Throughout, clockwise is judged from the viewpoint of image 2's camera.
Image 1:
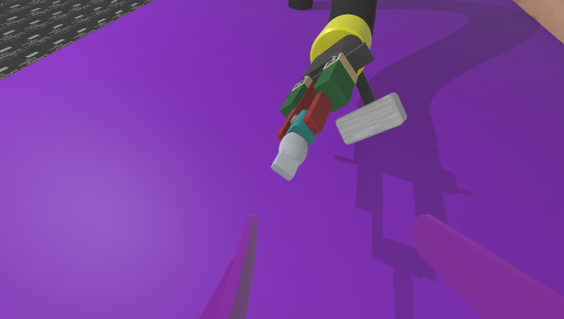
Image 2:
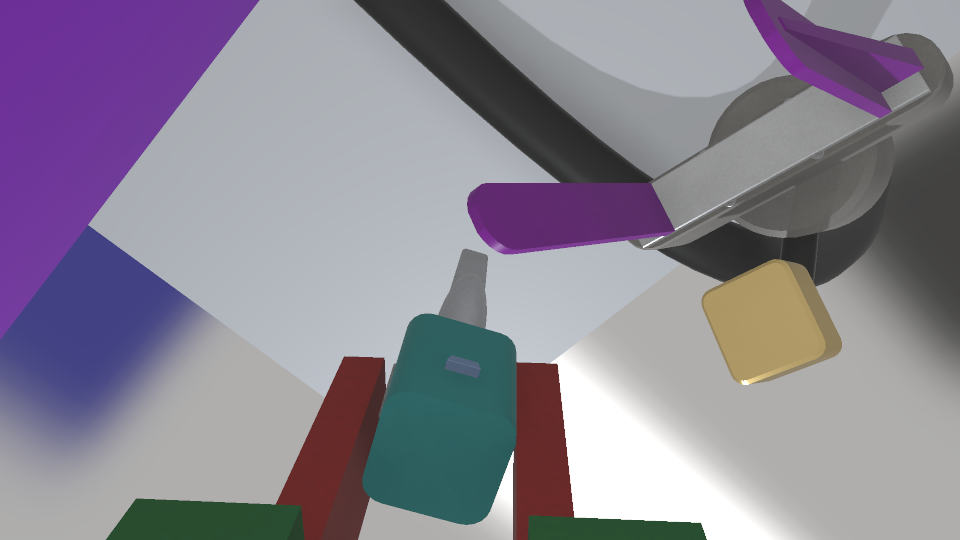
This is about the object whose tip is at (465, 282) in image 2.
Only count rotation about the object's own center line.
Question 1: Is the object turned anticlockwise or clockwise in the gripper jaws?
Clockwise

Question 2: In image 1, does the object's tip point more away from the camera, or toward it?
Toward

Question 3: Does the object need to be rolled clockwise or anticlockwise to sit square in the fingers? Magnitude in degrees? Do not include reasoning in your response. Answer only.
16° anticlockwise
